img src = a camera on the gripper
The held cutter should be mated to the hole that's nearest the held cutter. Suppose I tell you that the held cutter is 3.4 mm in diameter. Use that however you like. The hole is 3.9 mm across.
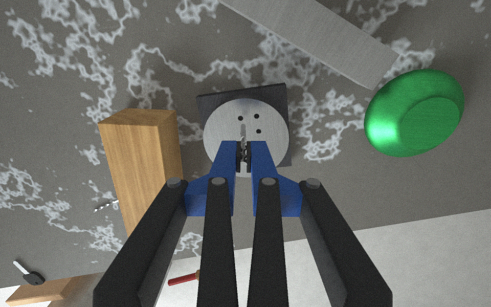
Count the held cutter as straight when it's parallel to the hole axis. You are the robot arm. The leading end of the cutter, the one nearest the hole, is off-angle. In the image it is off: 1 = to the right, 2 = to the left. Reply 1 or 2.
2
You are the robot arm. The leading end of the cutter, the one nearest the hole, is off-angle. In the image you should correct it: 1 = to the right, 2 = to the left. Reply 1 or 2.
1
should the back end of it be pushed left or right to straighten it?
left
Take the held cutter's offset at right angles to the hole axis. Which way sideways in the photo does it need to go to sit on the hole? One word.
left
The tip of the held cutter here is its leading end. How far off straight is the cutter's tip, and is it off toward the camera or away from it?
2°, away from the camera
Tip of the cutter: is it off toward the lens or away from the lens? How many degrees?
Away from the lens, 2°
